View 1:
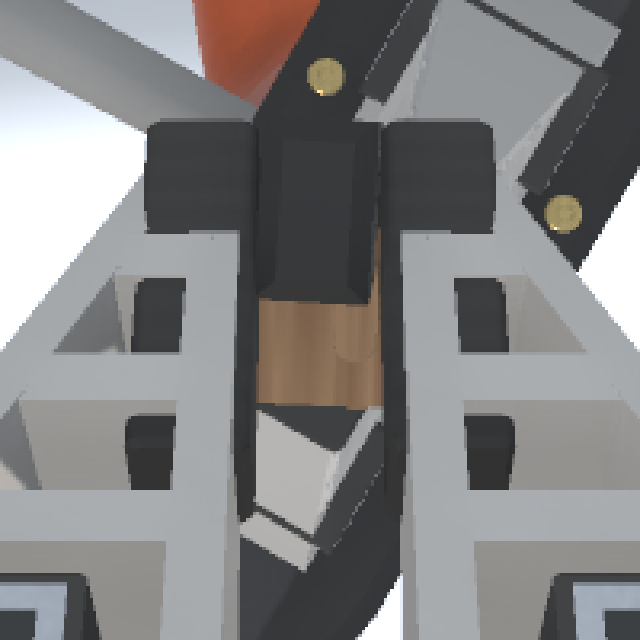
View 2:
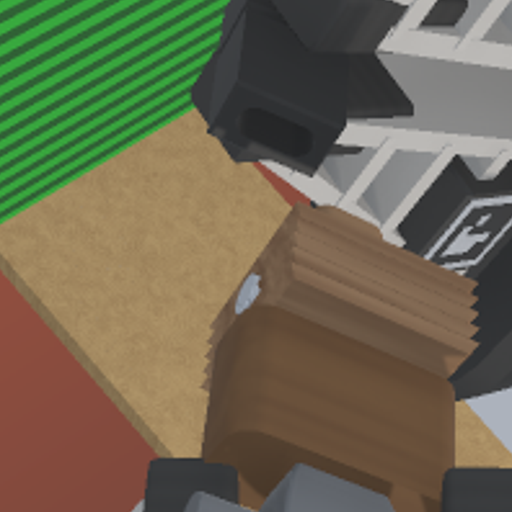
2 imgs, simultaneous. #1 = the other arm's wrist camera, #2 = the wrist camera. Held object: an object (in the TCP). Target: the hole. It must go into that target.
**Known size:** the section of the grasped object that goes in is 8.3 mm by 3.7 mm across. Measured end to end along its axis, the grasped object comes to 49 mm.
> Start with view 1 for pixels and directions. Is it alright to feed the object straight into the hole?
Not yet. Move the object 1.8 mm to the left and 9.8 mm toward the top of the picture. Then push it straight in.
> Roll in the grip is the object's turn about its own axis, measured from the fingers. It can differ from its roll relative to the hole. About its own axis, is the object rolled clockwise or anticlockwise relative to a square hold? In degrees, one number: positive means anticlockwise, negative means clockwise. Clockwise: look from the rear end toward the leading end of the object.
-28
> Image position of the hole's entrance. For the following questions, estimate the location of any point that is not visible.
[330, 197]
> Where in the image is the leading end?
[356, 313]
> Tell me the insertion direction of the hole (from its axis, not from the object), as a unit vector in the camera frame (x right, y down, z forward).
[-0.05, 0.03, -1.00]
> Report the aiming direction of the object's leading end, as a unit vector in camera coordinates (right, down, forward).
[-0.05, 0.05, -1.00]
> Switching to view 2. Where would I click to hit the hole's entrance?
[275, 132]
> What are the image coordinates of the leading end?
[345, 226]
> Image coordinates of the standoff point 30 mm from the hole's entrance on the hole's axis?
[256, 340]
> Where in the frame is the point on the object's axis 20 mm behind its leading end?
[336, 364]
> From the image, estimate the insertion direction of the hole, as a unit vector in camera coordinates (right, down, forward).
[0.05, -0.78, 0.62]
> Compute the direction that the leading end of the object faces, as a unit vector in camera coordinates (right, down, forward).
[0.07, -0.78, 0.63]
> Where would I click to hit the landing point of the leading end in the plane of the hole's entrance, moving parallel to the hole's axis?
[347, 183]
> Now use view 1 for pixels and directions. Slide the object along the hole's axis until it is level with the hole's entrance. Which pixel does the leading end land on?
[353, 322]
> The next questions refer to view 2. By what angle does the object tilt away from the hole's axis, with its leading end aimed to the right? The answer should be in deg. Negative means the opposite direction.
1
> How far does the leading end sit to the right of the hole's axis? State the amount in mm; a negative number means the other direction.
7.9
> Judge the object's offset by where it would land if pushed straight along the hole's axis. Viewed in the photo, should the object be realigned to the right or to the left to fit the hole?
Left
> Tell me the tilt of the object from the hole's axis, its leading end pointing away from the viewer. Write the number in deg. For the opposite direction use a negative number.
0
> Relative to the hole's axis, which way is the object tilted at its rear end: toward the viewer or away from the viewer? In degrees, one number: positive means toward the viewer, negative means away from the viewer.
0
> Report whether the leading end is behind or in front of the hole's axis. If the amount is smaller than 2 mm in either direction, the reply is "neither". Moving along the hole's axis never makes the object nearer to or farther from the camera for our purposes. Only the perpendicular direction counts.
behind
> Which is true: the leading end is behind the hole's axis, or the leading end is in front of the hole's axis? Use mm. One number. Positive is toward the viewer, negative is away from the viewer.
-6.1
